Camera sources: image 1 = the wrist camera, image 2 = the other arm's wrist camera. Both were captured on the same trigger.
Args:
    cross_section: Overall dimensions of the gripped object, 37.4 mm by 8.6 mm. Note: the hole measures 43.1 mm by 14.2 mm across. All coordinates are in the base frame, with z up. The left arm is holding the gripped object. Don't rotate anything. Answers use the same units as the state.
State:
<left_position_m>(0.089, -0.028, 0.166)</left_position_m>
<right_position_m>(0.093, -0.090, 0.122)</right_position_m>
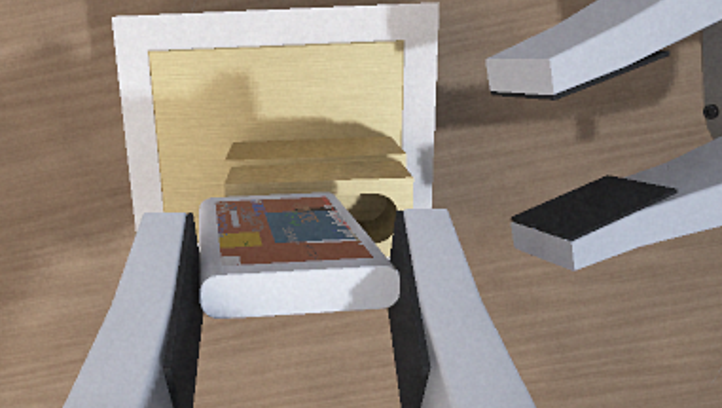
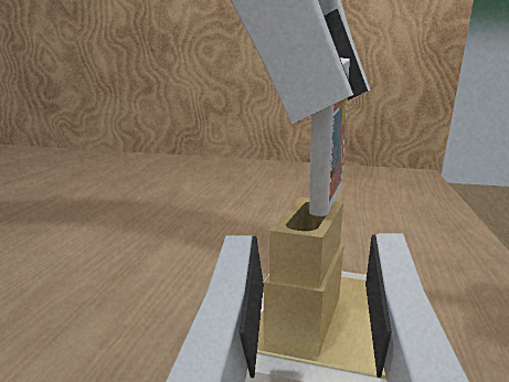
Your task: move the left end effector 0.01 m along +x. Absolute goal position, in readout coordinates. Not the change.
(0.099, -0.028, 0.166)
